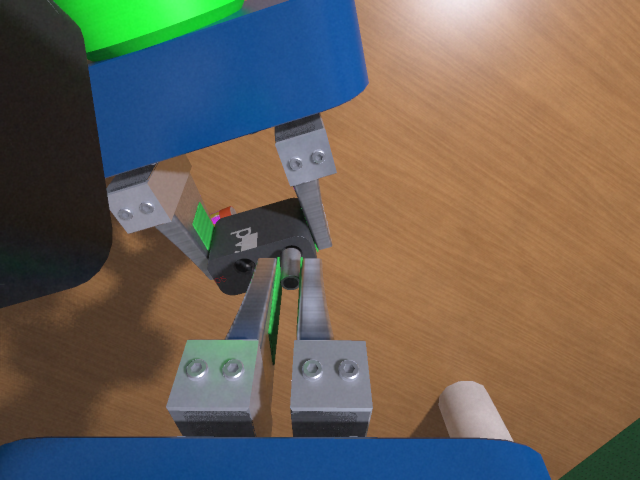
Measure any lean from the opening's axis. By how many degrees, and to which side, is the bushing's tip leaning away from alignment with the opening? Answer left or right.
3 degrees, right
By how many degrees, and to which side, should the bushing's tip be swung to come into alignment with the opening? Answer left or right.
3 degrees, left
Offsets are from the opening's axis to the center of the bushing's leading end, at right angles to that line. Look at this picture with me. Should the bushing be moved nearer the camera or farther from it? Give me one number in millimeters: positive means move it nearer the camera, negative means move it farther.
-4 mm
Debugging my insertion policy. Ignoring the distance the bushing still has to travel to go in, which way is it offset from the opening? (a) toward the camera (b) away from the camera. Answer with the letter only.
a
